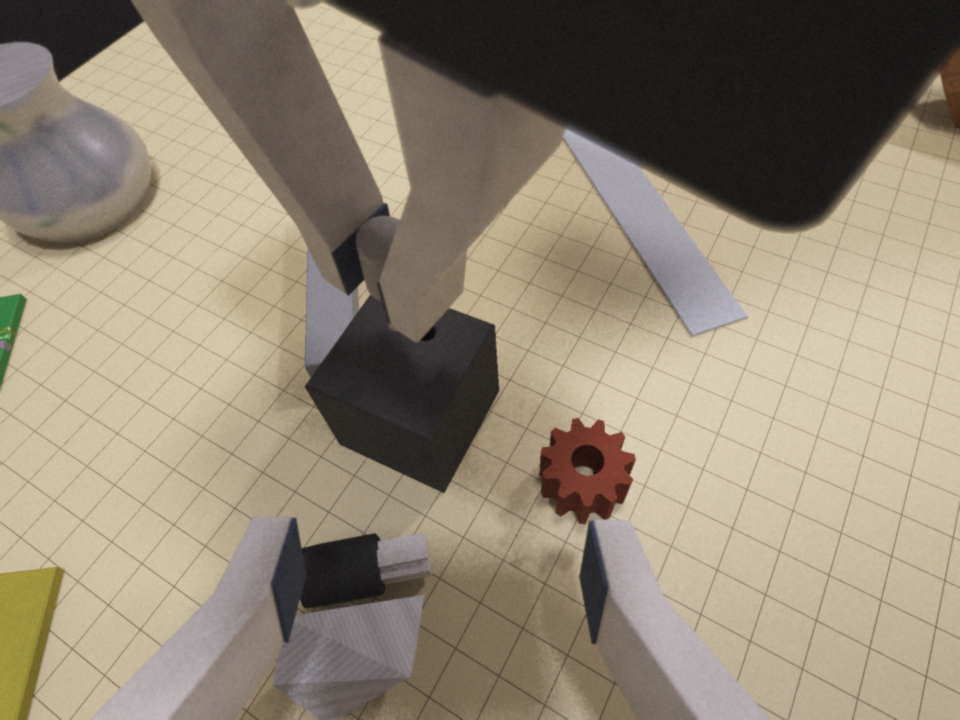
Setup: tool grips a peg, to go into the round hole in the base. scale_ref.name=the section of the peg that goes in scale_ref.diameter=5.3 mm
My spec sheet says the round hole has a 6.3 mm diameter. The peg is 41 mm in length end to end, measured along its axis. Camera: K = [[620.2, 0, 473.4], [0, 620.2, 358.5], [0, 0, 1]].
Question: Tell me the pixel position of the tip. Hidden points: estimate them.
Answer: (397, 324)
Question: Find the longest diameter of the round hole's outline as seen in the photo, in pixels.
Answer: 20 px
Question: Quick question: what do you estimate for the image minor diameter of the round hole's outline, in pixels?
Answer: 17 px
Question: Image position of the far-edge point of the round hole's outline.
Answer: (423, 323)
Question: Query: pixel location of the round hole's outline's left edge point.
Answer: (415, 334)
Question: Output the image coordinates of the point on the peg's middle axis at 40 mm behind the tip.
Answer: (383, 240)
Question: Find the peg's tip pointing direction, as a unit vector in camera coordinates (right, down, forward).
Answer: [-0.03, 0.42, 0.91]
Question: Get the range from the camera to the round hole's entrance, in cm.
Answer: 19.3 cm
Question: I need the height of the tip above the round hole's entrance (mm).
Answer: 14.9 mm
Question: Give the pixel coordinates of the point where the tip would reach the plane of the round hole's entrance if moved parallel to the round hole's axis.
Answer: (405, 352)
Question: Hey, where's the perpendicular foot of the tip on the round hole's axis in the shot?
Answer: (418, 302)
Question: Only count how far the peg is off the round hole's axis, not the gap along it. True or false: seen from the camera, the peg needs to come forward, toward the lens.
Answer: False
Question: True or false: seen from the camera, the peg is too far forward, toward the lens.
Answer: True
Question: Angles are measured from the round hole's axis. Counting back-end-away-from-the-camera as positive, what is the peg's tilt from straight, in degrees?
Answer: -8 degrees
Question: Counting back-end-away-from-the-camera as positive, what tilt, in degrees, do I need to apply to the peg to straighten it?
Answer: 8 degrees
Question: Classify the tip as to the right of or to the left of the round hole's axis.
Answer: Left
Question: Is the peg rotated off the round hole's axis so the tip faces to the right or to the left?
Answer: Left
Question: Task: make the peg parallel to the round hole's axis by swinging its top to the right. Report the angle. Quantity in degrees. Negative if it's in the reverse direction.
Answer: -4
